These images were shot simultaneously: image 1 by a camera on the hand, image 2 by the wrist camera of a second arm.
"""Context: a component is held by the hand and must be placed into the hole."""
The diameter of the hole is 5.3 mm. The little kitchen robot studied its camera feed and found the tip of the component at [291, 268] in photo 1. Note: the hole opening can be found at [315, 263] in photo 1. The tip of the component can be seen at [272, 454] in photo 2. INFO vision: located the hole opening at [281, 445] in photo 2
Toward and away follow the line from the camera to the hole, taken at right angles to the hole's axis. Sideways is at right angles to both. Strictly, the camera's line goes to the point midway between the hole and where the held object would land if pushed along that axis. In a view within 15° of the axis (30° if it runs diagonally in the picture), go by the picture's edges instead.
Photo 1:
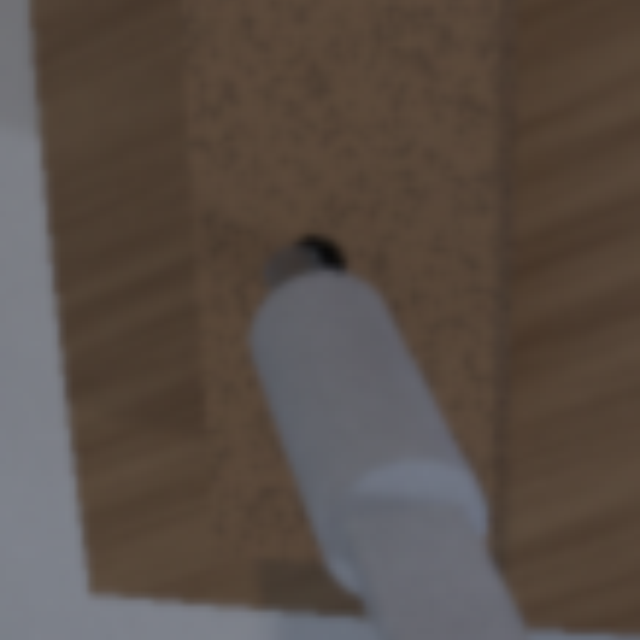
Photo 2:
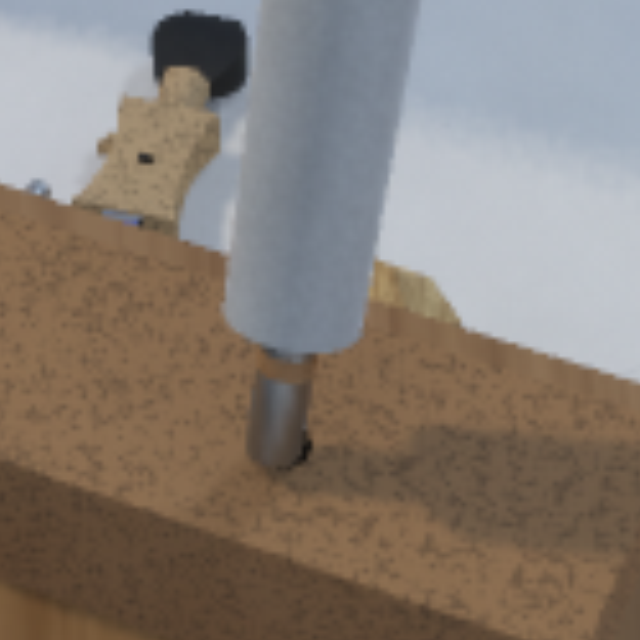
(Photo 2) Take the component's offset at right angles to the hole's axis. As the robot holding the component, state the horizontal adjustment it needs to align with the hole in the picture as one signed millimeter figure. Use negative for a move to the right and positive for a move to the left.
-0.8 mm

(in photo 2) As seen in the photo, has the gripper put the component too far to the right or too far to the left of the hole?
It has put it too far to the left.

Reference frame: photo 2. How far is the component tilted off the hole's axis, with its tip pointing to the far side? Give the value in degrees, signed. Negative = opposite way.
-20

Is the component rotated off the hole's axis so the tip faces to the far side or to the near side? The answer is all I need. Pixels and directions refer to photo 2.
Near side

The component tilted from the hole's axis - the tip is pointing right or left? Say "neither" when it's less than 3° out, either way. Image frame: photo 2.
Left

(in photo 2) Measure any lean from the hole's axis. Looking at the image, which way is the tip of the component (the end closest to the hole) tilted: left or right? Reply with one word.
left

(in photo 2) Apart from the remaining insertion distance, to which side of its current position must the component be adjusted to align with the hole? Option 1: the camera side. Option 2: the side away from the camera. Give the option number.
2

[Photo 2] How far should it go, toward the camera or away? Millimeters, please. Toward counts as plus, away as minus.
-1.7 mm
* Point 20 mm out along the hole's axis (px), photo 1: [266, 378]
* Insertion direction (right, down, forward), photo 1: [0.08, -0.42, 0.91]
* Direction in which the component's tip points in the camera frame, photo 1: [-0.30, -0.42, 0.86]
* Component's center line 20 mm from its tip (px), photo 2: [307, 222]
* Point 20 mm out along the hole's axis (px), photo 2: [273, 266]
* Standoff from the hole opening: 1.0 mm
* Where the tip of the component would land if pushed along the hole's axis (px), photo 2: [272, 461]
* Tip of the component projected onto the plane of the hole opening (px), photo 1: [294, 263]

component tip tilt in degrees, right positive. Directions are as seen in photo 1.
-20

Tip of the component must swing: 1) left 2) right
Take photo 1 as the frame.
2
